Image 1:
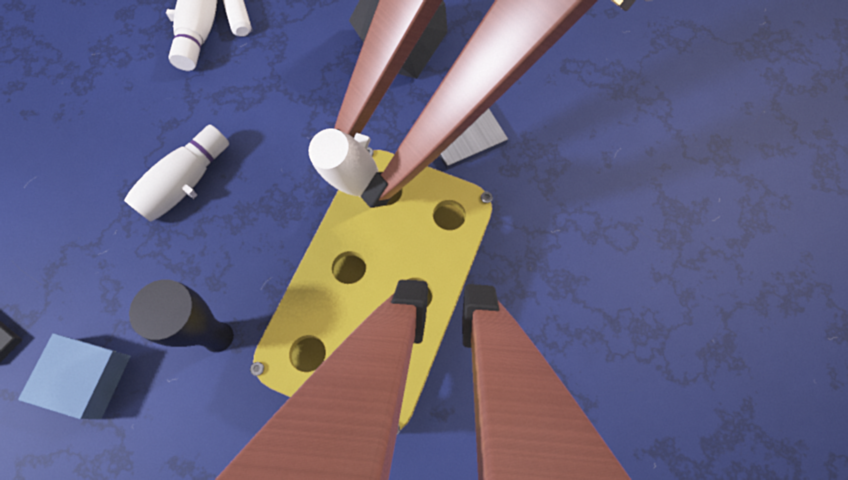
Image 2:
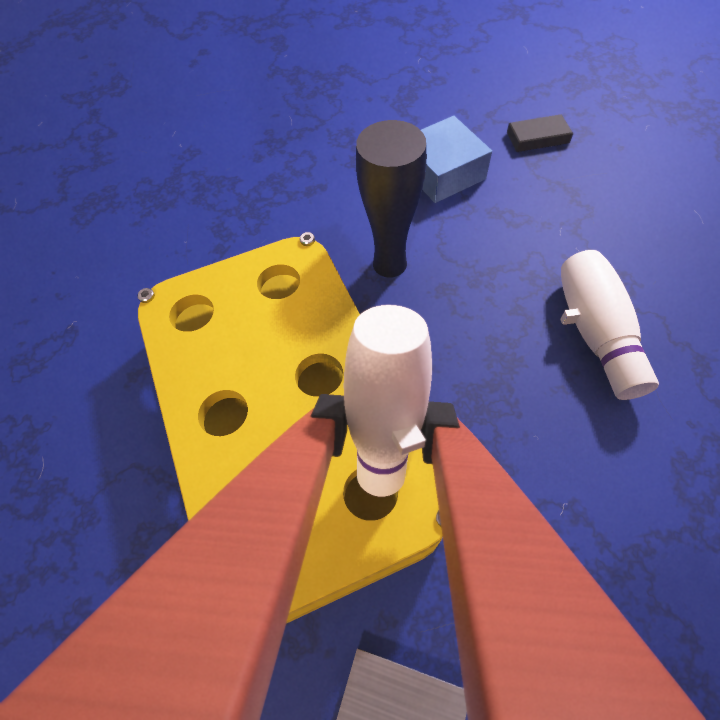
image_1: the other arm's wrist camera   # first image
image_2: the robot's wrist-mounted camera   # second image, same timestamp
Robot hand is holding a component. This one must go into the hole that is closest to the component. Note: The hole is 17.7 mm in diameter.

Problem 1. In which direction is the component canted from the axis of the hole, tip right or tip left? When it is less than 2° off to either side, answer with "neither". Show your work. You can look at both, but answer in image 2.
Tip at (380, 476)
50 mm back along its center line: (388, 366)
If it were straight, that would be at (379, 416)
The difference has a component of 10.3 px right
At about 4.12 px/mm, that's 10.3 / 4.12 = 2.5 mm
Its top leans asin(2.5 / 50) = 3° that way, so its tip points left
Answer: left

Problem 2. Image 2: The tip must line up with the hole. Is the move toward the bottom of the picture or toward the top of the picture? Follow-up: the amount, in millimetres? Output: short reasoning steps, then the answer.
Tip at (380, 476), hole at (370, 492)
Gap along the axis ≈ 2.3 mm
Pushed straight in, it lands at (381, 478)
Its miss has a component of 14.2 px toward the top of the picture
Scale that way ≈ 3.08 px/mm
Offset = 14.2 / 3.08 = 4.6 mm
Answer: down, 4.6 mm

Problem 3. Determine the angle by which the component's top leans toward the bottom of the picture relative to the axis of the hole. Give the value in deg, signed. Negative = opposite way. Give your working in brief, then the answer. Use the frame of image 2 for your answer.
Tip at (380, 476)
50 mm back along its center line: (388, 366)
If it were straight, that would be at (379, 416)
The difference has a component of 53.1 px toward the top of the picture
At about 3.72 px/mm, that's 53.1 / 3.72 = 14.3 mm
Its top leans asin(14.3 / 50) = 17° that way, so its tip points toward the bottom of the picture
Answer: -17
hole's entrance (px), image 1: (386, 190)
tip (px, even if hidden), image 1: (375, 190)
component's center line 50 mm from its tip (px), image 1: (339, 158)
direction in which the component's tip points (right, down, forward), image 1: [0.23, 0.18, 0.96]
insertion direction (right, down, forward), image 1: [-0.01, 0.34, 0.94]
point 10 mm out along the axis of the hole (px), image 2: (369, 484)
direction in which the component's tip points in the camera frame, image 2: [-0.01, 0.71, 0.70]
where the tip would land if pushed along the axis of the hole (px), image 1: (375, 192)
